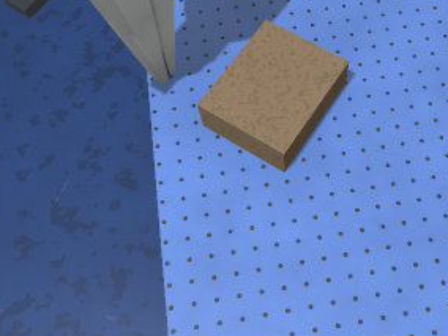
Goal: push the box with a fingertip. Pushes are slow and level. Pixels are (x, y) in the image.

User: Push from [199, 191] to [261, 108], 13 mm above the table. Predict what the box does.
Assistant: It slides along with almost no turn.
